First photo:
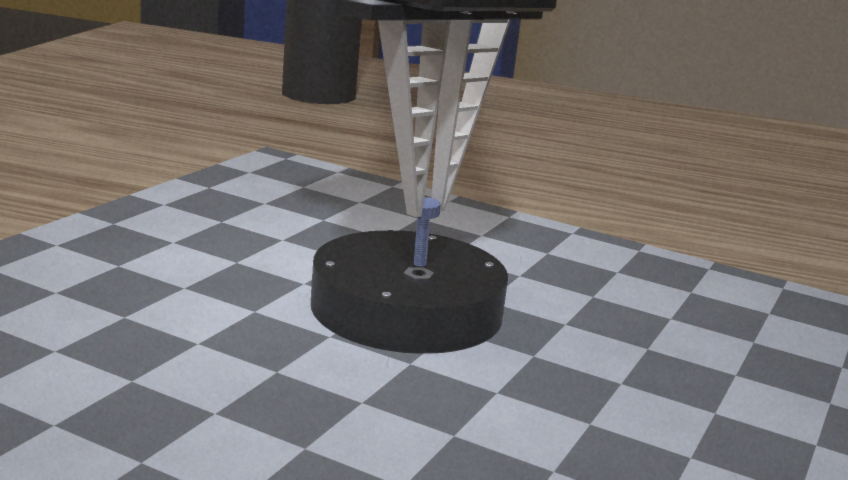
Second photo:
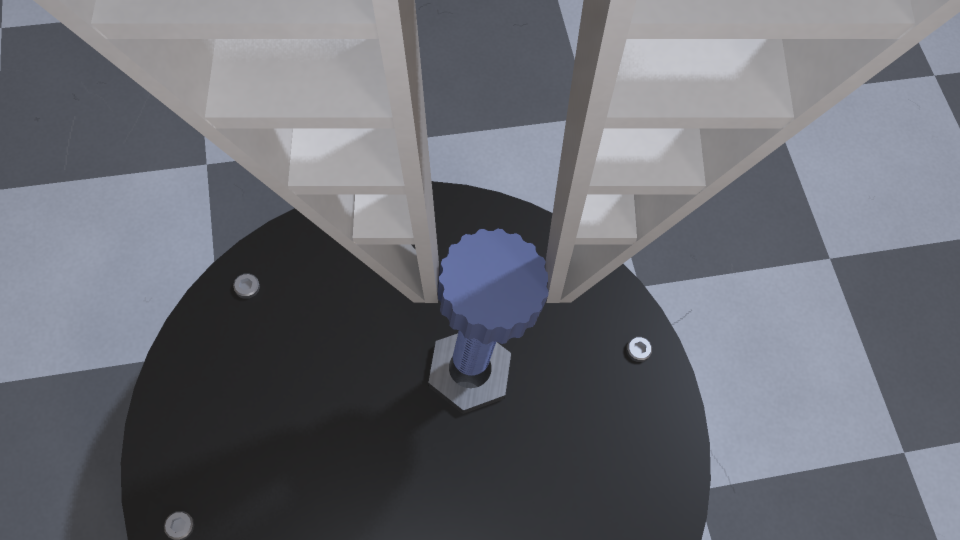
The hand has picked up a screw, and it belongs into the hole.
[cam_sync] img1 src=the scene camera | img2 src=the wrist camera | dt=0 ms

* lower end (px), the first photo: [420, 264]
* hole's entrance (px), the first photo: [418, 272]
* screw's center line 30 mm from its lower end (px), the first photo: [424, 203]
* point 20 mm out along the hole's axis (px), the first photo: [423, 232]
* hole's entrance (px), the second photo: [470, 367]
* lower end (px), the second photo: [470, 358]
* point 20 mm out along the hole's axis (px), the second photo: [478, 321]
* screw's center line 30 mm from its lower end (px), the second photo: [494, 279]
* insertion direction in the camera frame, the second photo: [-0.07, 0.43, 0.90]
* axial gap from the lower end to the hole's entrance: 4 mm
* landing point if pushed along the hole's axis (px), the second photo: [469, 367]
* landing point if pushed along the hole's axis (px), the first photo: [419, 272]
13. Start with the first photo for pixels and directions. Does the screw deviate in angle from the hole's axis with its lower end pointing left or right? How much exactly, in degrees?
right, 1°
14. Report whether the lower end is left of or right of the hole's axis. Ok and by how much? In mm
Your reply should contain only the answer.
0 mm
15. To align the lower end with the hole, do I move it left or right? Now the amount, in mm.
0 mm
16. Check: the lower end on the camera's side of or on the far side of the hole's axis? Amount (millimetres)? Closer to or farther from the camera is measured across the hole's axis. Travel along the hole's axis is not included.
0 mm
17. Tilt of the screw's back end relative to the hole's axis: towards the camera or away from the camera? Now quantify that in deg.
towards, 2°
